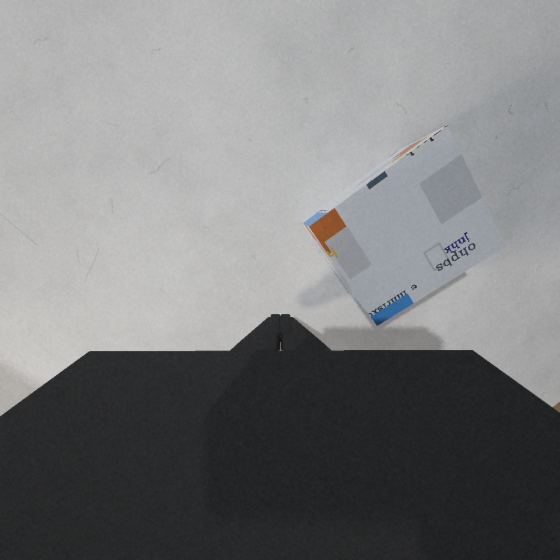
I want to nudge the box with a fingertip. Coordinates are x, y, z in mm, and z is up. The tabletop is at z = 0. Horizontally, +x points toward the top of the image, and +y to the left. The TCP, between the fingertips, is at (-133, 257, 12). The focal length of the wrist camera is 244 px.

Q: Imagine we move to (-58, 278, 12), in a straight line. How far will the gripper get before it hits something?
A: All the way

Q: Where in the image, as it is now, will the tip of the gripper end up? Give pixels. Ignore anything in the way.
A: (235, 179)
